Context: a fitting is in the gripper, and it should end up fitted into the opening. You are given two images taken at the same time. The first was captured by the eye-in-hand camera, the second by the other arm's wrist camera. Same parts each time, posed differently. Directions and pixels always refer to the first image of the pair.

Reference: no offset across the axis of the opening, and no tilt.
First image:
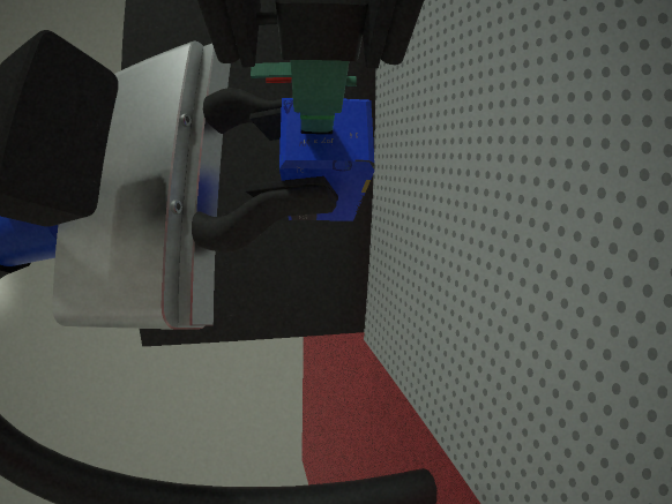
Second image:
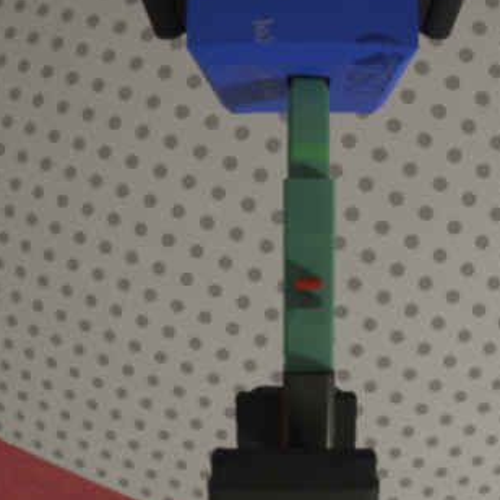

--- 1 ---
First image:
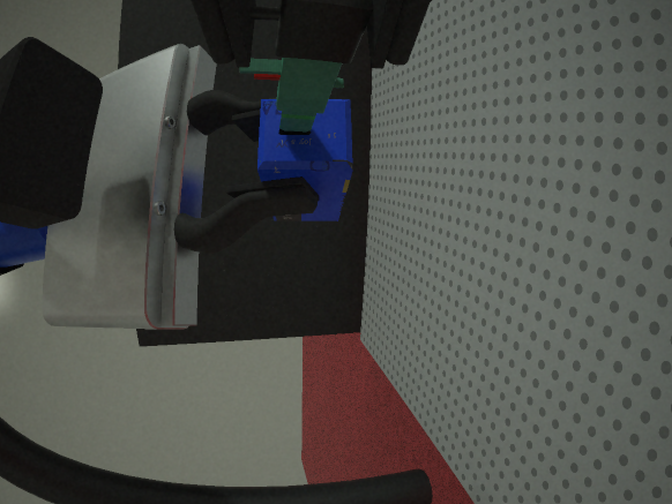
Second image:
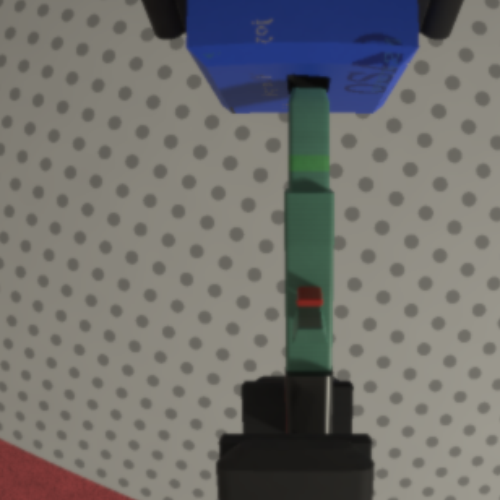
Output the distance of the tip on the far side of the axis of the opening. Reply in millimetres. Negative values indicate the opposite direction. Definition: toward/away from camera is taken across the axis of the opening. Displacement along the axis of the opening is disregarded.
0.0

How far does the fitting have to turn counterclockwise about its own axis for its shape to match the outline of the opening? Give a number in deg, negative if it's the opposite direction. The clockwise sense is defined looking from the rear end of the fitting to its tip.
0

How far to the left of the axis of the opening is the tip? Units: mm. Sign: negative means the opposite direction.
0.0

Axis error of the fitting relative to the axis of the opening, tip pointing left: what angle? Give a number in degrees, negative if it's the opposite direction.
+8

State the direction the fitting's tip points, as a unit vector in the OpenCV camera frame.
[-0.14, 0.01, 0.99]

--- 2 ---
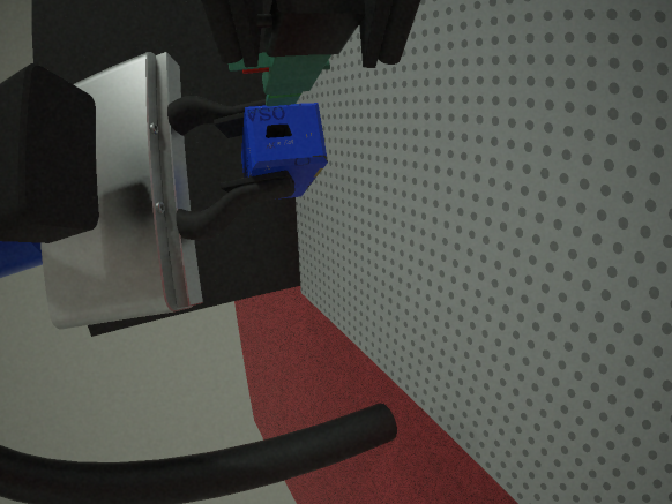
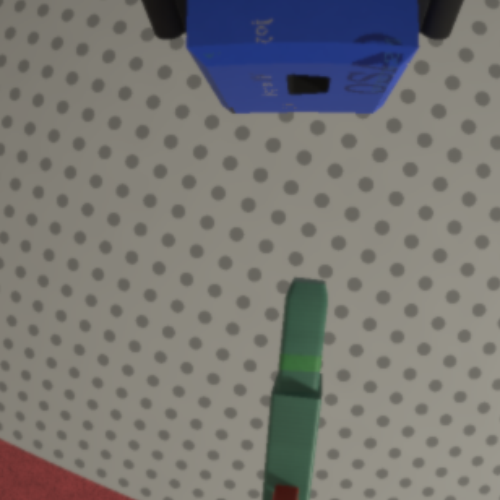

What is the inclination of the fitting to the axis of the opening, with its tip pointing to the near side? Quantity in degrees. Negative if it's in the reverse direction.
-5

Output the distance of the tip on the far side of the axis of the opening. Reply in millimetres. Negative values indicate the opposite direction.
-0.8

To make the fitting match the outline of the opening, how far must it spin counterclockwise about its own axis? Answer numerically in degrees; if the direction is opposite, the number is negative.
-2

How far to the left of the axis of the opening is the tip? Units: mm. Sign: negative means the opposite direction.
+2.4

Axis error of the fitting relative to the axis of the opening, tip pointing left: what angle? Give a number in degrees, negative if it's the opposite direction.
+3

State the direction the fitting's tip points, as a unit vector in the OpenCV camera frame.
[-0.20, -0.19, 0.96]

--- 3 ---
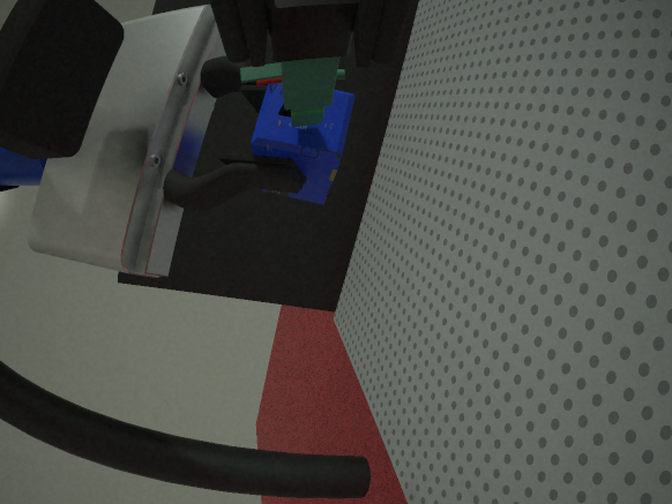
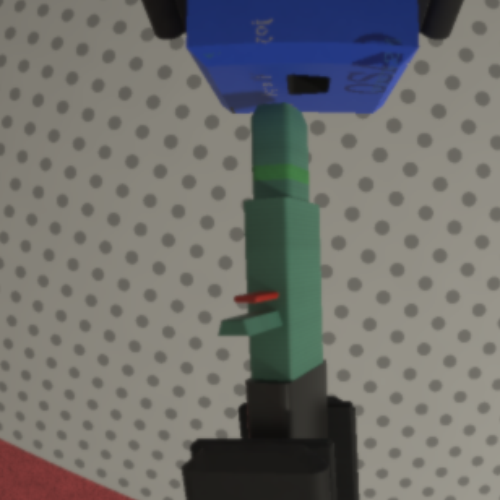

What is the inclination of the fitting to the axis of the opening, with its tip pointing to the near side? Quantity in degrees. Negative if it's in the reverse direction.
+2

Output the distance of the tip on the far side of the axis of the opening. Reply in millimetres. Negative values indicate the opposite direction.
-4.1

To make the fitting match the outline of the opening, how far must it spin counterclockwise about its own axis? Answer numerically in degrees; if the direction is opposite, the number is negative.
-20

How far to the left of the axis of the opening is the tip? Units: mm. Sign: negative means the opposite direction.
-3.4

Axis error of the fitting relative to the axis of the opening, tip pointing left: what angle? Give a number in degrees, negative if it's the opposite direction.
-1

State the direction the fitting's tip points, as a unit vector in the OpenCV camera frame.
[-0.01, -0.04, 1.00]
